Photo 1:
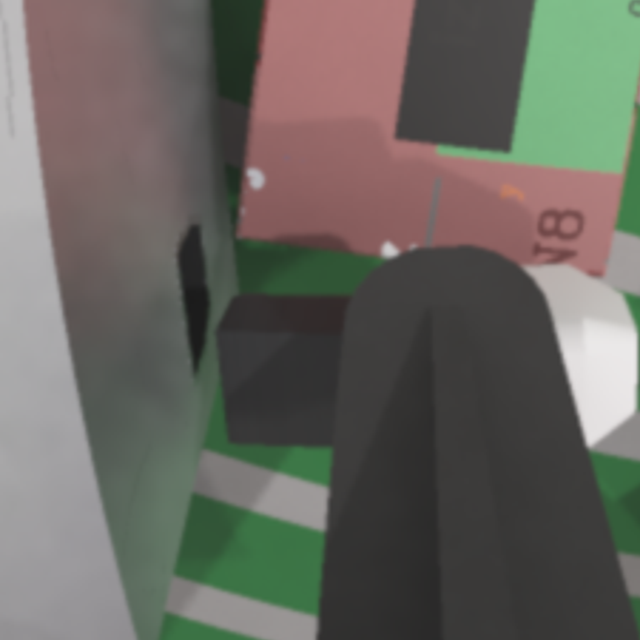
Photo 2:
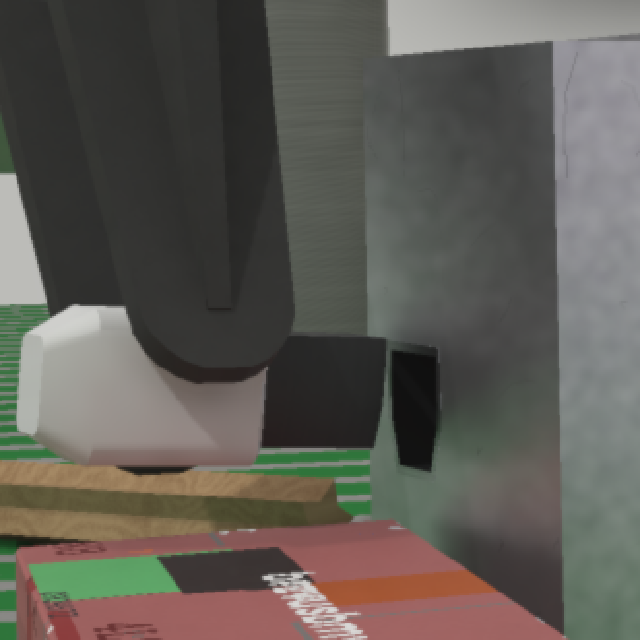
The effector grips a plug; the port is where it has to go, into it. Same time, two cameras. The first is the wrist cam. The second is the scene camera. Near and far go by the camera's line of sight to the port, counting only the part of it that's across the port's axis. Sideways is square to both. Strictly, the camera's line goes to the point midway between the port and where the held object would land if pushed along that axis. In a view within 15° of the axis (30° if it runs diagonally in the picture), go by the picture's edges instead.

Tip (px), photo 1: (233, 358)
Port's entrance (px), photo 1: (195, 290)
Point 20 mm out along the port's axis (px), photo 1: (373, 283)
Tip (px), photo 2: (364, 390)
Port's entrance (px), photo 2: (414, 410)
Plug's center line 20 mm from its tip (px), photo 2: (217, 387)
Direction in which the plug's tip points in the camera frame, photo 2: [0.85, 0.08, 0.52]
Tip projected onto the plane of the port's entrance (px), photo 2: (391, 388)
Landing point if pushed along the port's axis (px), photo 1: (201, 358)
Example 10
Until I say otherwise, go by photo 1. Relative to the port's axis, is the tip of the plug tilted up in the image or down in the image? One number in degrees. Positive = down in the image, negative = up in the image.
-4
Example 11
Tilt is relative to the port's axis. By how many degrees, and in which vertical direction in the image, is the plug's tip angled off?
4° up
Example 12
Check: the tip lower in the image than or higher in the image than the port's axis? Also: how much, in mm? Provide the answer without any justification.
8 mm lower
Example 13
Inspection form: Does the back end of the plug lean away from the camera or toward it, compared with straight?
The back end leans 4° toward the camera.
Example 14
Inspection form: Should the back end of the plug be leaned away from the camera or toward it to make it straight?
The back end should be leaned 4° away from the camera.
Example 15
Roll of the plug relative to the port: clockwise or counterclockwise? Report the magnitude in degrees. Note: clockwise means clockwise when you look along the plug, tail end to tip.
0 degrees
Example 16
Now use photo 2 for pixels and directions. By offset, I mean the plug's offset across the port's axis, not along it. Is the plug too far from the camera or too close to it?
Too far from the camera, by 7 mm.
